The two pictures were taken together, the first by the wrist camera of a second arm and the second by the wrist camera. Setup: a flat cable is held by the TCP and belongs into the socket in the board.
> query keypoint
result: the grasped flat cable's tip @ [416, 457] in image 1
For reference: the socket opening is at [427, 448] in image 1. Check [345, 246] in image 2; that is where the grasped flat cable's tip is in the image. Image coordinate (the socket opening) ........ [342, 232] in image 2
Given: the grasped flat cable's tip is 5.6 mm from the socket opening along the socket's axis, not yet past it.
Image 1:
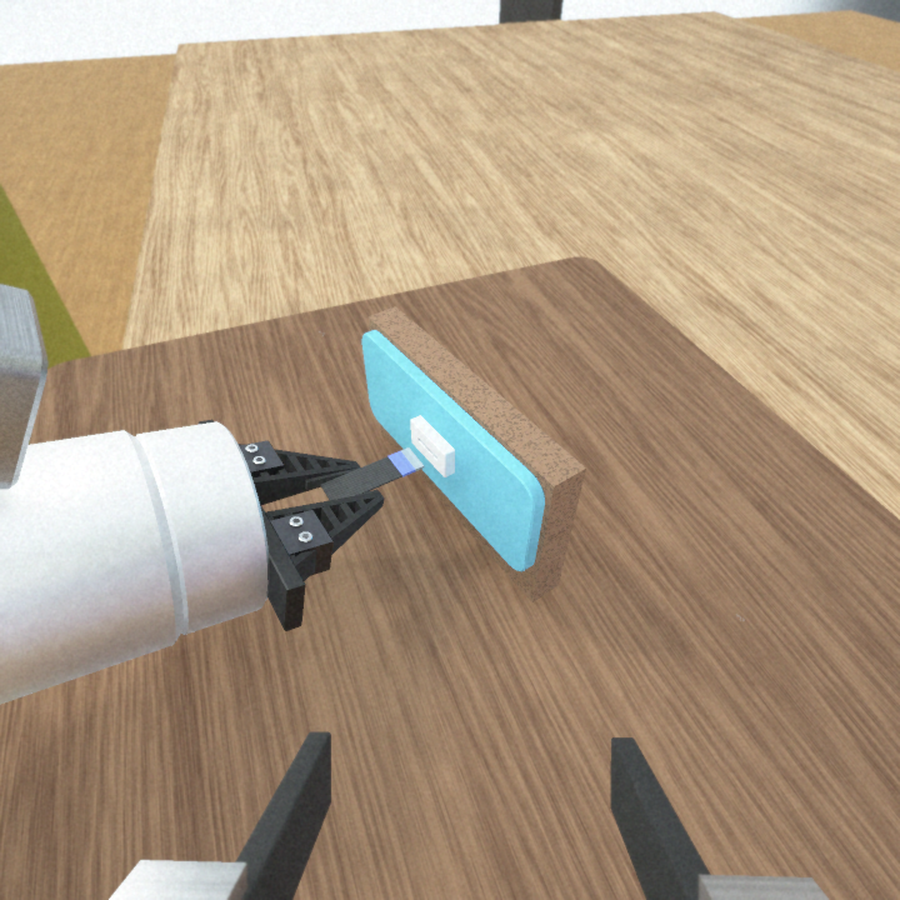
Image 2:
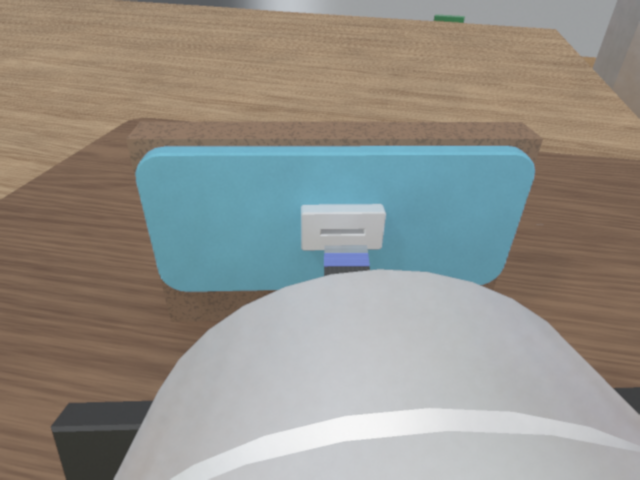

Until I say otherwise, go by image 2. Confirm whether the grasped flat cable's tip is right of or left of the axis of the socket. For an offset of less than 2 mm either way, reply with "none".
none
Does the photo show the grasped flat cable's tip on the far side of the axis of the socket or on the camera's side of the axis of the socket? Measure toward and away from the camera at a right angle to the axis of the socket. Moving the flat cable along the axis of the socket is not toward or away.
far side
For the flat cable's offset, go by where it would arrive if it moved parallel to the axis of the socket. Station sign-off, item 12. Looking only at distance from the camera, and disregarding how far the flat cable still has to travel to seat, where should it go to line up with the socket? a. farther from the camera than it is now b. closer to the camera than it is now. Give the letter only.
b
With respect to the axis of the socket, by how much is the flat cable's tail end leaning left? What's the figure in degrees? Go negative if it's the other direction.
4
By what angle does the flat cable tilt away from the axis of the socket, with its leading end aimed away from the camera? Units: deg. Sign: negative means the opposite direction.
1
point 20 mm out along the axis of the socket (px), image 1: [386, 468]
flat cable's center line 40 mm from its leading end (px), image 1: [326, 495]
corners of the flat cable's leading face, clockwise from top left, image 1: [409, 447], [424, 465], [424, 467], [409, 449]
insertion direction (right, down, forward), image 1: [0.82, -0.41, 0.40]
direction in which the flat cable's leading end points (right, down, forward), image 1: [0.86, -0.37, 0.36]
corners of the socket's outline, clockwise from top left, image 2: [321, 230], [364, 229], [364, 234], [321, 235]
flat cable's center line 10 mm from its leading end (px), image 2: [346, 267]
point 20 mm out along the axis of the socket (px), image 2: [350, 272]
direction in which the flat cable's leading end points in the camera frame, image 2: [0.01, -0.57, 0.82]
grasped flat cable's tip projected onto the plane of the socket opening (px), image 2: [343, 236]
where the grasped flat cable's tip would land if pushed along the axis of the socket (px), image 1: [427, 451]
